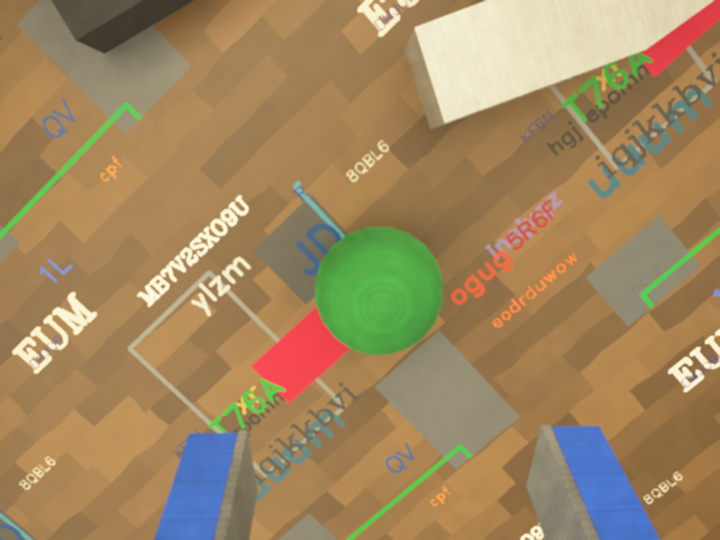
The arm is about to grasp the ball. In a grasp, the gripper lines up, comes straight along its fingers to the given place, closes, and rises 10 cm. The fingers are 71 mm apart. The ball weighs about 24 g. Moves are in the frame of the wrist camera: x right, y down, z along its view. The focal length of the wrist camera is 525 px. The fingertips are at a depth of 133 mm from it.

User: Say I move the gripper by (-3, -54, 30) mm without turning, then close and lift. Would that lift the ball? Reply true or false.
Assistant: true
